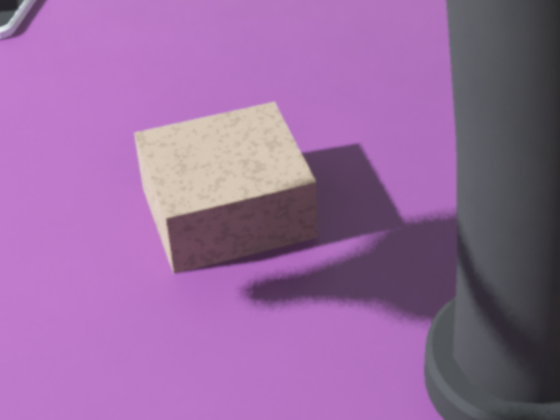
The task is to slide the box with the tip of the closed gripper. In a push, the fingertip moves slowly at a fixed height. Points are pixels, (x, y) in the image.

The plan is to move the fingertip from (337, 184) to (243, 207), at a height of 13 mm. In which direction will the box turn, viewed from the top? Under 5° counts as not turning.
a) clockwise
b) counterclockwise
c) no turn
a
